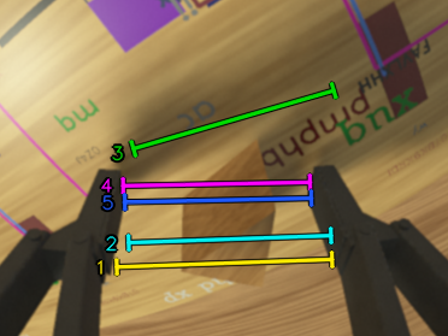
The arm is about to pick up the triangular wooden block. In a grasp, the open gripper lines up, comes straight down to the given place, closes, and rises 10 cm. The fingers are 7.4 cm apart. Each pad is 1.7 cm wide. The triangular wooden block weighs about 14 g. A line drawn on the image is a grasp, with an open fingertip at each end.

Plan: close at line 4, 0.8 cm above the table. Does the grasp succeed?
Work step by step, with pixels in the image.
Open fingertips: (123, 185) and (310, 182)
Way in: clear.
The fingers overlap it by 3.1 cm from their tips.
Width at the pads: 2.4 cm
Once gripped, the pads press on it about 25° from head-on.
Weight: about 14 g
Center of mass: (233, 220), 0.7 cm horizontally from the middle of where it's gripped
The pads can hold that.
Answer: Yes.
